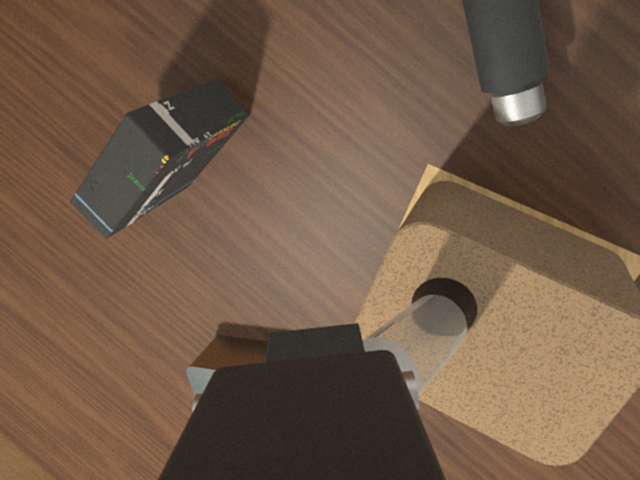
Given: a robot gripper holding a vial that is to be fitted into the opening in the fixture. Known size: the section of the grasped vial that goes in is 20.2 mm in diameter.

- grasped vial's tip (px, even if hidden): [437, 323]
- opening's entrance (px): [443, 307]
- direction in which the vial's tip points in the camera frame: [0.50, -0.15, 0.85]
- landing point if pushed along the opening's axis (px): [438, 320]
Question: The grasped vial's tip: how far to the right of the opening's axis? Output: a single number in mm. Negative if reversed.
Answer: -0.6
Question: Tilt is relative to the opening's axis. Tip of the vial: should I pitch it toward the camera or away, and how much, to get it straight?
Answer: Toward, 7°
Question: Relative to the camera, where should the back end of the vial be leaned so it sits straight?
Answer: Away from the camera
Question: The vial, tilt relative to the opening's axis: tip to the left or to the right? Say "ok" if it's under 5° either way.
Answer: right
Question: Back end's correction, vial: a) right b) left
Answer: a
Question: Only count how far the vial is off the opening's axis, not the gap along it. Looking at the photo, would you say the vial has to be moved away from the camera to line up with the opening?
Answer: No
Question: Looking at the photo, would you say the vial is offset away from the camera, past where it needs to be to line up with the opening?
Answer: Yes
